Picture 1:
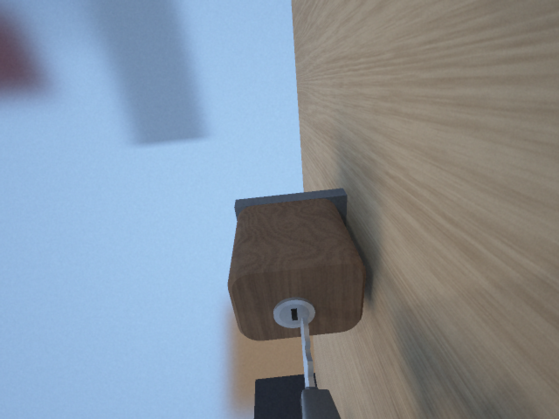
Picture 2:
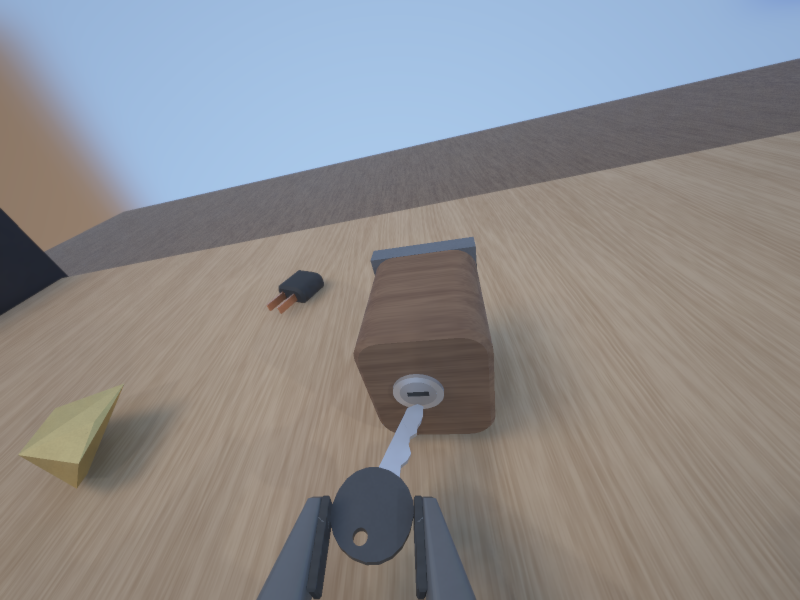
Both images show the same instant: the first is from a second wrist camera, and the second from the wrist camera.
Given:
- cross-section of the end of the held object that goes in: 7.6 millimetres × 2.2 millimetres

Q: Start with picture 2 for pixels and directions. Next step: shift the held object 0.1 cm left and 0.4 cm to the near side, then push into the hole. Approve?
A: Not yet. Tilt the held object's back end 19 degrees right, pivoting on its tip. Roll it 12 degrees counterclockwise, as seen from its back end. Then make that move, and guide it straight in.
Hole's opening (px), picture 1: x=294, y=314
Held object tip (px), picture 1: x=304, y=318
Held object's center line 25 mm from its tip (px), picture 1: x=310, y=385
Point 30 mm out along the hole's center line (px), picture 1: x=303, y=386
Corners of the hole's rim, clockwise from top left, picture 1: x=290, y=308, x=296, y=308, x=297, y=320, x=292, y=320
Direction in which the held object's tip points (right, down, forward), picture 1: [-0.03, -0.76, 0.65]
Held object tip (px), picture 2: x=420, y=406
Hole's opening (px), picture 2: x=418, y=394
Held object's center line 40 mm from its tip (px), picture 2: x=367, y=524
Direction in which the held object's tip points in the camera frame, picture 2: [0.42, -0.58, 0.70]
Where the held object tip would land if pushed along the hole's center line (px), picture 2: x=420, y=400
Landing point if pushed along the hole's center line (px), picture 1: x=303, y=313

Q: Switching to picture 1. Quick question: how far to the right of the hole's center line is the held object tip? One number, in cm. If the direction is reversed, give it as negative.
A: +0.4
